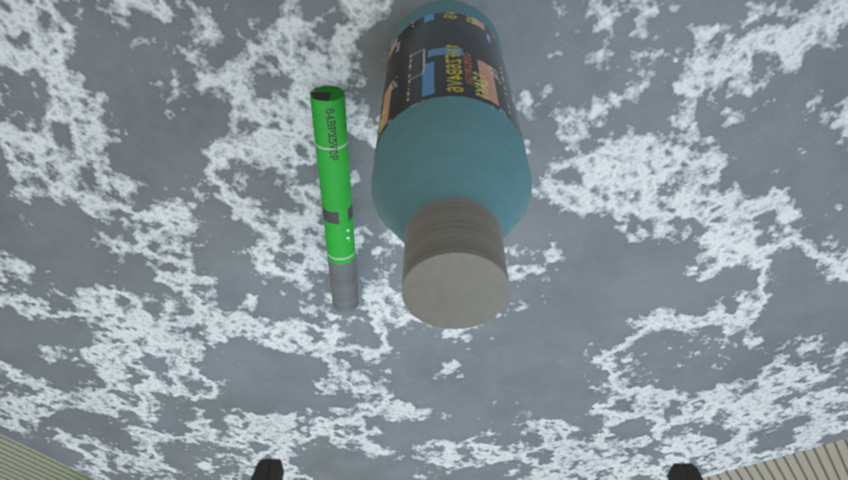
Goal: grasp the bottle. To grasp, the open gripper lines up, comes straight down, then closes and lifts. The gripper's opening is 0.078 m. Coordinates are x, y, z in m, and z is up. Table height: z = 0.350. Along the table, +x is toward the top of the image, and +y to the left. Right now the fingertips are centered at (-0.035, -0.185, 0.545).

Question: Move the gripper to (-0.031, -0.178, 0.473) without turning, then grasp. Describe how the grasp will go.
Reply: It's held firmly, and lifts cleanly.

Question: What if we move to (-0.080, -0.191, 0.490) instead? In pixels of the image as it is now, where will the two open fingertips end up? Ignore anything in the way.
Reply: (357, 374) and (596, 377)

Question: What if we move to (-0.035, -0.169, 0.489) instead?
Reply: (264, 272) and (546, 274)

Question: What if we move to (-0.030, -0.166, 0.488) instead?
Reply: (252, 259) and (537, 261)

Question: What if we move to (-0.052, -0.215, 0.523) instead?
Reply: (427, 418) and (740, 422)
